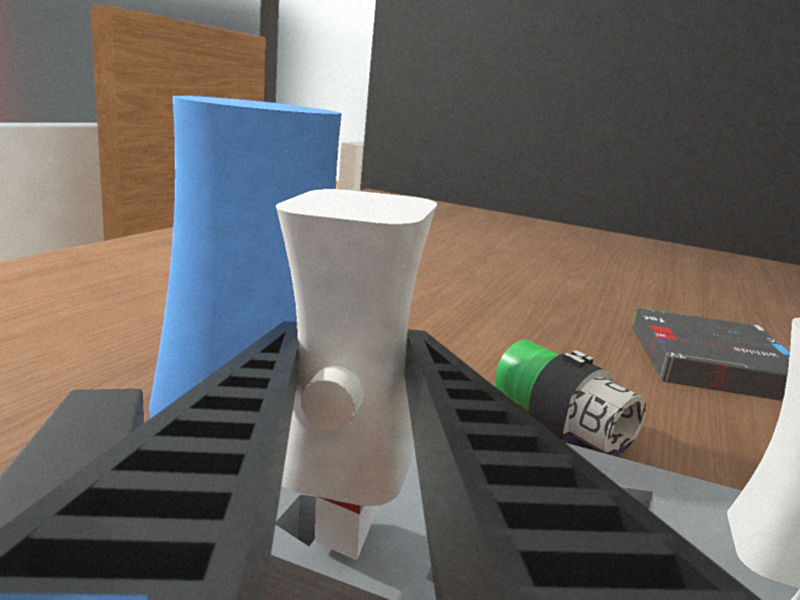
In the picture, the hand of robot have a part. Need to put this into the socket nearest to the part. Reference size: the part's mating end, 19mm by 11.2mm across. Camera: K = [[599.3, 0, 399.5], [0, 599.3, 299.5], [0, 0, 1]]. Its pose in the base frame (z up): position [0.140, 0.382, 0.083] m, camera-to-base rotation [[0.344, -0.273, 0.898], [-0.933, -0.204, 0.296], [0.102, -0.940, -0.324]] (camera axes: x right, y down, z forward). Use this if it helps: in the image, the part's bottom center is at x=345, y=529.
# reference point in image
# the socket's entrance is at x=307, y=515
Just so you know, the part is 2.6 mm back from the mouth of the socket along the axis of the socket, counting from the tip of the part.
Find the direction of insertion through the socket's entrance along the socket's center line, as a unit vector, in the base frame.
[0.00, 0.00, -1.00]

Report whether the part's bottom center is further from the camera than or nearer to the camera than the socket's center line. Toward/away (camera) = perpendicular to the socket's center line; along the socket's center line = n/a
nearer

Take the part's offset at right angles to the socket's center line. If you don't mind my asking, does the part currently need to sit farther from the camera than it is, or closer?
farther

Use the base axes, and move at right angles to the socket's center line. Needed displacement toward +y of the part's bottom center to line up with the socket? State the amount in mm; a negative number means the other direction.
12.1

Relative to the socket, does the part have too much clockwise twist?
No.

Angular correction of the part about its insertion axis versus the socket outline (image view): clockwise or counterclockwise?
clockwise

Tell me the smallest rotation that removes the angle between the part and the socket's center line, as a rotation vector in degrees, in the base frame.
[2, 1, 0]

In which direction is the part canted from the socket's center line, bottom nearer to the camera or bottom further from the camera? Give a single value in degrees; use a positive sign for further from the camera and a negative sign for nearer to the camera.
0

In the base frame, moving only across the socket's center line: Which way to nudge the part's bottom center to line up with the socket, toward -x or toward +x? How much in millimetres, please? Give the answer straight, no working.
+x, 3.1 mm

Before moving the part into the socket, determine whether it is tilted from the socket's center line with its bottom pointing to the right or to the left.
right

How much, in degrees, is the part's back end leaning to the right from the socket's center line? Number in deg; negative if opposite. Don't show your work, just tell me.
-2

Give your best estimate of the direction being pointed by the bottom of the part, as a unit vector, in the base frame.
[0.01, -0.03, -1.00]

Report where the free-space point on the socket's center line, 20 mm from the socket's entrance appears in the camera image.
x=311, y=447

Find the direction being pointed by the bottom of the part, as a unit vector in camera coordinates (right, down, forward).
[-0.07, 0.94, 0.33]

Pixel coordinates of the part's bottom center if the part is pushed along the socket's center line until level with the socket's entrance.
x=345, y=538

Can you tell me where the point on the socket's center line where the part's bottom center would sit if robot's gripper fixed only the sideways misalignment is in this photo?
x=307, y=506
